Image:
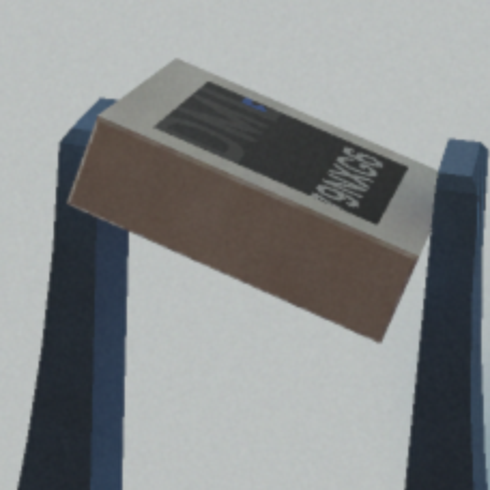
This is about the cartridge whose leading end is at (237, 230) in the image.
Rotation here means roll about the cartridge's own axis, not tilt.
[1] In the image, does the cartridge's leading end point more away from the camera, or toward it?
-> toward
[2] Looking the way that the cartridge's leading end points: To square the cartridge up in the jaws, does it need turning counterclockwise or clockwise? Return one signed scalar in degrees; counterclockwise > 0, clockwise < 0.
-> -17
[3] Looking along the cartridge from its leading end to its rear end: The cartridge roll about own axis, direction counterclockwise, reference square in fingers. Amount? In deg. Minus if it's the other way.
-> -17
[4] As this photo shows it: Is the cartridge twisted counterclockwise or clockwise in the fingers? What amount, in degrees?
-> clockwise, 17°
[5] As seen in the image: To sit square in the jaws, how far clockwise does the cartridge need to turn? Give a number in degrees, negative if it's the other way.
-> -17
